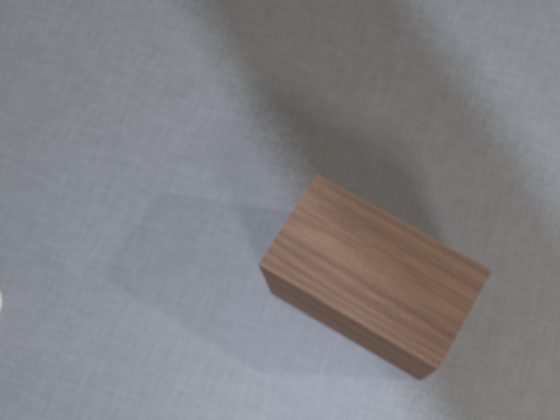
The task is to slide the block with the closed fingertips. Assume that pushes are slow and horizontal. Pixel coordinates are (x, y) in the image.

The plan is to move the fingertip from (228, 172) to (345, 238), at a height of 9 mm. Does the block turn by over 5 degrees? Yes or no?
Yes
